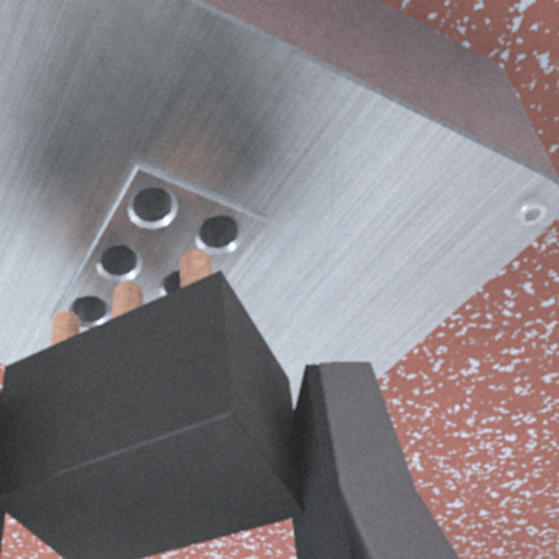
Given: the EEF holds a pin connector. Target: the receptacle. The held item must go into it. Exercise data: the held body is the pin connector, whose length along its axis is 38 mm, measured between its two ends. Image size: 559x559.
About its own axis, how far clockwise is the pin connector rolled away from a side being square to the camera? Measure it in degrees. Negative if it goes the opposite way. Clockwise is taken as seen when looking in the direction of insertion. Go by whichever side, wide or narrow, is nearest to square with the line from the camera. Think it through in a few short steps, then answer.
Across its leading end, its midline runs from x=77, y=347 to x=222, y=284
Square to the camera, that would run from x=64, y=319 to x=229, y=315
So it's rolled about 29° counterclockwise
Final answer: -29
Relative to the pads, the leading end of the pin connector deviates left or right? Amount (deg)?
0°
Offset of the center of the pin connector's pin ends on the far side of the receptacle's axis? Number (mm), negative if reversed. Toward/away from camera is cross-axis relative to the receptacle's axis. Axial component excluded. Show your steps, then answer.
Leading end at x=146, y=317, receptacle at x=150, y=275
Gap along the axis ≈ 8.0 mm
Pushed straight in, it lands at x=146, y=285
Its miss has a component of 9.1 px to the far side
Scale that way ≈ 4.59 px/mm
Offset = 9.1 / 4.59 = 2.0 mm
Final answer: 2.0
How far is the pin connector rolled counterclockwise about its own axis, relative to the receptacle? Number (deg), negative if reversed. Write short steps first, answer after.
Across its leading end, its midline runs from x=77, y=347 to x=222, y=284
Matched to the receptacle, that would run from x=110, y=368 to x=187, y=257
So it's rolled about 33° clockwise
Final answer: -33
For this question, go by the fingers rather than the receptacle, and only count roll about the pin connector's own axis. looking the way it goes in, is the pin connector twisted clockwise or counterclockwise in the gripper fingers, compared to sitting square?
counterclockwise
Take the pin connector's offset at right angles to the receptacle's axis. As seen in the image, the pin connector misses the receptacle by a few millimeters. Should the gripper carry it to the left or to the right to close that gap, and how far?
To the right, 0.8 mm
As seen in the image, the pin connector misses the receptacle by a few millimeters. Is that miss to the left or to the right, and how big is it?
To the left, 0.8 mm
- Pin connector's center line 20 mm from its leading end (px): x=145, y=408
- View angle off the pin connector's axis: 43°
